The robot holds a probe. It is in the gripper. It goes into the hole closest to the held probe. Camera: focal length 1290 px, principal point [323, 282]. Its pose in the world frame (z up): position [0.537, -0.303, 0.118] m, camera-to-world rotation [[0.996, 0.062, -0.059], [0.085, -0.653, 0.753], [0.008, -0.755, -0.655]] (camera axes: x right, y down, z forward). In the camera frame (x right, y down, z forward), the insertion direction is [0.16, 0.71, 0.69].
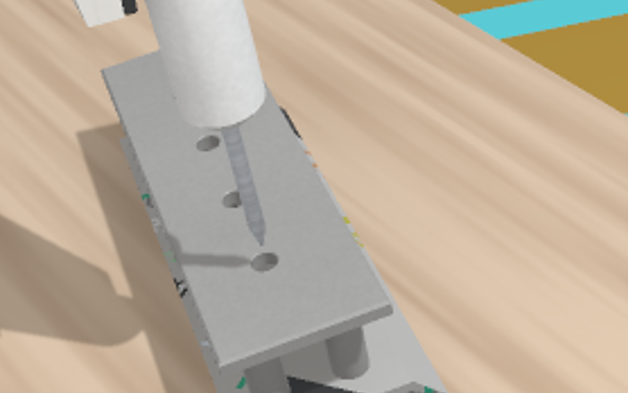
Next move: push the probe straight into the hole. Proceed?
Yes. It's lined up and straight, so guide it straight in.
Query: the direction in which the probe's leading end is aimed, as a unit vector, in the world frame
[0.17, 0.07, -0.98]
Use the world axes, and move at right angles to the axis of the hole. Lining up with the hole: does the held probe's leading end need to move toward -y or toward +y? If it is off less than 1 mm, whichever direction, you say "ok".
ok
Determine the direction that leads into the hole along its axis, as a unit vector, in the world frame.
[0.17, 0.07, -0.98]
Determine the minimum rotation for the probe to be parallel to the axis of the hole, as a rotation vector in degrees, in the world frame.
[0, 0, 0]
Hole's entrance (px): [264, 261]
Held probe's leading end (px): [262, 245]
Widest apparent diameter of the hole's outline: 27 px
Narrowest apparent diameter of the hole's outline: 18 px
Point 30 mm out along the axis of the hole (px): [209, 60]
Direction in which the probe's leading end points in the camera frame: [0.17, 0.71, 0.69]
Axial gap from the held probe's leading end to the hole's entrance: 0.0029 m
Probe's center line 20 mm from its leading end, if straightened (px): [227, 114]
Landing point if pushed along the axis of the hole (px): [267, 263]
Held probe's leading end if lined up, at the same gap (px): [259, 243]
